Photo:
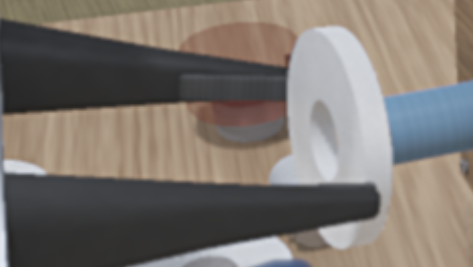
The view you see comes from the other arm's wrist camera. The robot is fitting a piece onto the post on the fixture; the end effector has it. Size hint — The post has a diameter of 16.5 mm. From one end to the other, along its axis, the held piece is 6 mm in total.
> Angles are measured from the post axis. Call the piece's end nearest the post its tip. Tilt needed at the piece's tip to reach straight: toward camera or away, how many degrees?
Toward, 10°
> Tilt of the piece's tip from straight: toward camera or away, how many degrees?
Away, 10°
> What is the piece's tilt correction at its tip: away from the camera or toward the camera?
The tip needs 10° toward the camera.
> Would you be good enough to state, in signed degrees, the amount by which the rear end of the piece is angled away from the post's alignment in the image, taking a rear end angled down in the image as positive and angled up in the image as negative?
-3°
